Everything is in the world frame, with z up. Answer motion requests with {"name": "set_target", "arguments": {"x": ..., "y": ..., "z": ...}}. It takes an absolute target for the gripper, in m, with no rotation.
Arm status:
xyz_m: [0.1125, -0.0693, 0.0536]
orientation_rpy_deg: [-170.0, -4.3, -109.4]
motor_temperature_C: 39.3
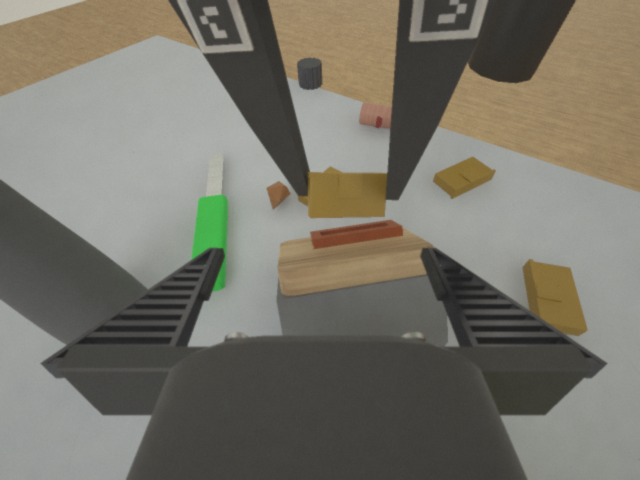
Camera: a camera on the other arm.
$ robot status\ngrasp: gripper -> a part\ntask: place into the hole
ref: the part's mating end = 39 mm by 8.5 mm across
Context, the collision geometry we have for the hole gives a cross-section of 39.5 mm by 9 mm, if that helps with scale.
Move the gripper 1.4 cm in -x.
{"name": "set_target", "arguments": {"x": 0.0985, "y": -0.0693, "z": 0.0536}}
